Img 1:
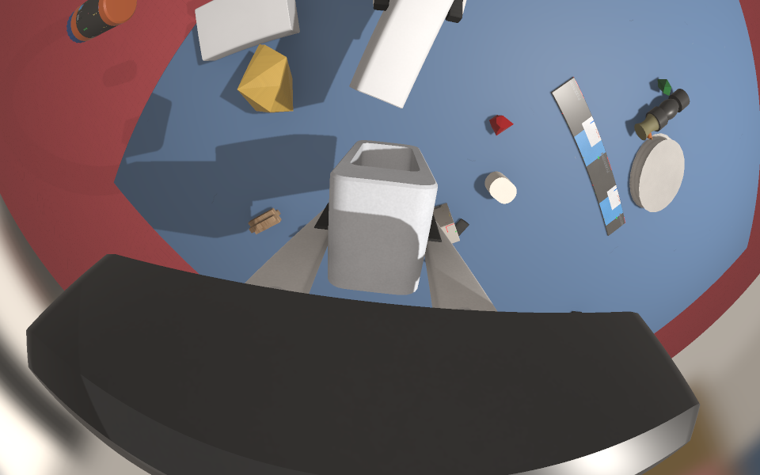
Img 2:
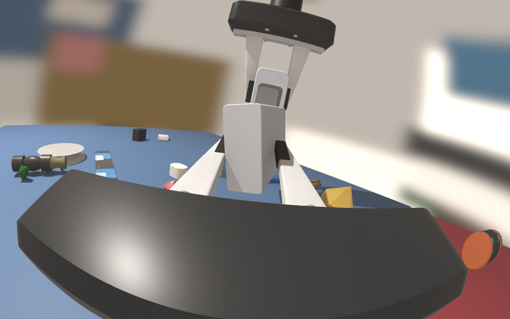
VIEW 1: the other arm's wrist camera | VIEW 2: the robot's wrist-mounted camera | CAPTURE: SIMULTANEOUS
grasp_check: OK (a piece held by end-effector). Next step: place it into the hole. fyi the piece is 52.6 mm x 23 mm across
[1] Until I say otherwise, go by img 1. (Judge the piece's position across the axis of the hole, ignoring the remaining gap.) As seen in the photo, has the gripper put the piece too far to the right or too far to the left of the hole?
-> It has put it too far to the left.

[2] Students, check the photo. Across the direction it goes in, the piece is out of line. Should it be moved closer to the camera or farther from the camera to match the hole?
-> Closer

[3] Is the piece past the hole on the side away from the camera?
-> Yes

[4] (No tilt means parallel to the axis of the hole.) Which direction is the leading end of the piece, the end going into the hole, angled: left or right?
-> left

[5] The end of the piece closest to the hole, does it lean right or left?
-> It leans left.

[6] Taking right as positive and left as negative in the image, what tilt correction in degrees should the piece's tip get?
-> 17°
